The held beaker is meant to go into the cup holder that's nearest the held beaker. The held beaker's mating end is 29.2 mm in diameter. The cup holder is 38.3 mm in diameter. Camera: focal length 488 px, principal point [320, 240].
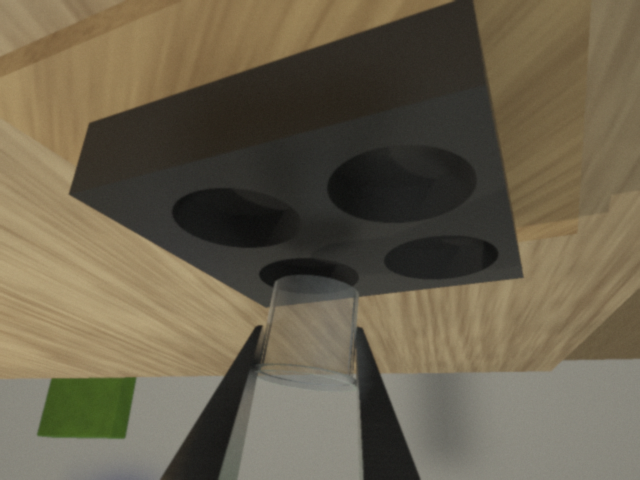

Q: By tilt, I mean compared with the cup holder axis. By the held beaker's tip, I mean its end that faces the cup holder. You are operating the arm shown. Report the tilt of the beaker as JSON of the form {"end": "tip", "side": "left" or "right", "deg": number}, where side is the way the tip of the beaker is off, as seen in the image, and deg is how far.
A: {"end": "tip", "side": "right", "deg": 6}
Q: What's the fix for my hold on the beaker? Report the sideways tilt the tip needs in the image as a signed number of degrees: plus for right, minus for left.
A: -6°
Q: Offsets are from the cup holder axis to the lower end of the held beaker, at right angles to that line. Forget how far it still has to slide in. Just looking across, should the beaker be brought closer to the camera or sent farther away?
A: farther away
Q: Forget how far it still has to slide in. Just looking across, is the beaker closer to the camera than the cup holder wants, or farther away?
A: closer
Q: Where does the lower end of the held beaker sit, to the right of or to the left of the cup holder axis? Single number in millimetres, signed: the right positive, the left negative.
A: 3
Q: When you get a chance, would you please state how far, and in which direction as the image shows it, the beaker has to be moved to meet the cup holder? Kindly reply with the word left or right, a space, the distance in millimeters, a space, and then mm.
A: left 3 mm
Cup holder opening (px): [309, 277]
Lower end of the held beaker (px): [316, 291]
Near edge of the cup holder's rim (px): [309, 258]
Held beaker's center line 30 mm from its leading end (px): [304, 379]
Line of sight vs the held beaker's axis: 71 degrees
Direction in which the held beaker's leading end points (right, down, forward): [0.13, -0.90, 0.42]
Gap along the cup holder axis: 11 mm
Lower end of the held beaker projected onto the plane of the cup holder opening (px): [317, 262]
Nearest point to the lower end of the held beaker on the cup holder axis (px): [307, 304]
